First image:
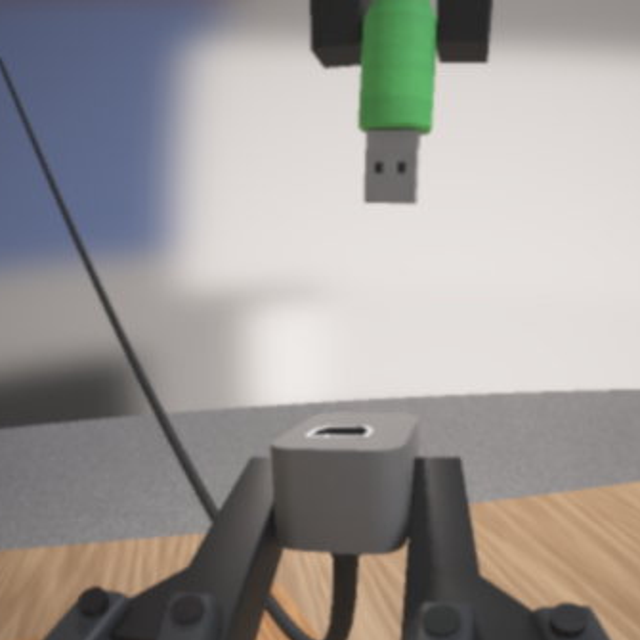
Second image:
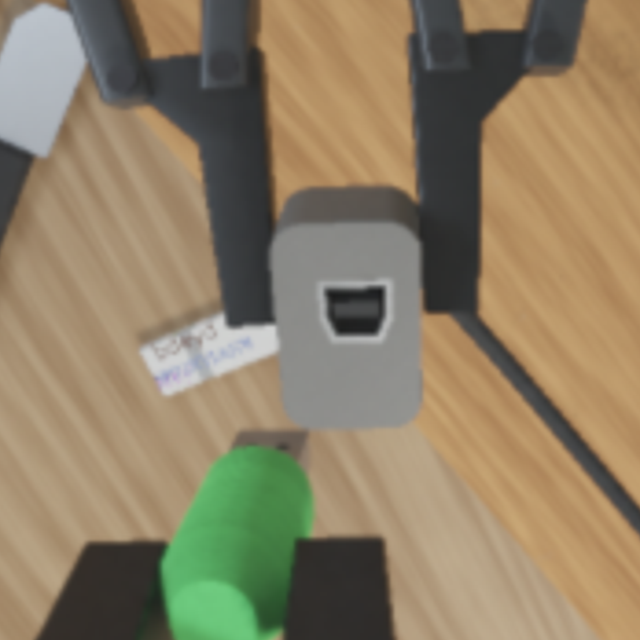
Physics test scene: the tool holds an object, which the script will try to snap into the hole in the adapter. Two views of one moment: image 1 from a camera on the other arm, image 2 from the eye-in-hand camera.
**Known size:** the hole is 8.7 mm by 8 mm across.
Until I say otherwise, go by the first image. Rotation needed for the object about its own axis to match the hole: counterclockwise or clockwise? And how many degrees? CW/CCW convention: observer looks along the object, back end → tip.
0.0°
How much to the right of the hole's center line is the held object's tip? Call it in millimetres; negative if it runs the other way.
8.0
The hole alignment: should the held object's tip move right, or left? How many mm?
8.0 mm left
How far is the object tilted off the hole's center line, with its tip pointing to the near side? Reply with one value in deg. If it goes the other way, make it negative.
-11.4
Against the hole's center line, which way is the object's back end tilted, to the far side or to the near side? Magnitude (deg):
11.4° to the near side
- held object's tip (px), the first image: (392, 203)
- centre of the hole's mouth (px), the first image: (342, 431)
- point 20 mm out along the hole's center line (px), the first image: (341, 309)
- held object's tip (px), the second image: (276, 459)
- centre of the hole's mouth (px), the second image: (356, 311)
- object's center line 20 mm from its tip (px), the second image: (246, 535)
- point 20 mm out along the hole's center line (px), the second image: (351, 378)
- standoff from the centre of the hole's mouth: 37.5 mm
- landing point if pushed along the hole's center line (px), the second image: (300, 316)
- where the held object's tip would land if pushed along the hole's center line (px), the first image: (389, 431)
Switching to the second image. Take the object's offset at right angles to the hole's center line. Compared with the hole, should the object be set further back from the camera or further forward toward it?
Further forward
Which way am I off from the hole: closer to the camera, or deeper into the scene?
Deeper into the scene.
